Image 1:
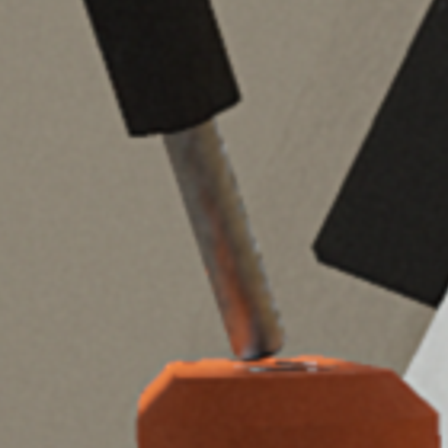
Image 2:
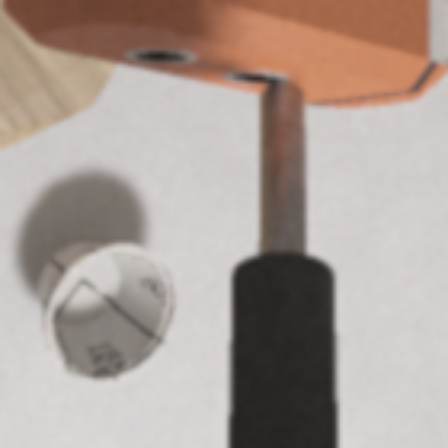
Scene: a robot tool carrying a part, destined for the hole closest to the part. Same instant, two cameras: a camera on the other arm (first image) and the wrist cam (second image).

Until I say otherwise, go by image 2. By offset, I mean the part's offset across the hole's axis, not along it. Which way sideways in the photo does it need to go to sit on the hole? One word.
left
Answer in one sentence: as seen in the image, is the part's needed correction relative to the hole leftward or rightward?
Its needed correction is leftward.
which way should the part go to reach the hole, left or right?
left
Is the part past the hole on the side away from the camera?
Yes
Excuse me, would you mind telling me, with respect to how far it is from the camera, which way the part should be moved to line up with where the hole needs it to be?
Nearer the camera
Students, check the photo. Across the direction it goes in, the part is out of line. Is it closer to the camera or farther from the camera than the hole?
Farther
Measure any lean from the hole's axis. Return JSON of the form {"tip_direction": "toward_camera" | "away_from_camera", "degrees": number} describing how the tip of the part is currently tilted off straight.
{"tip_direction": "away_from_camera", "degrees": 24.1}
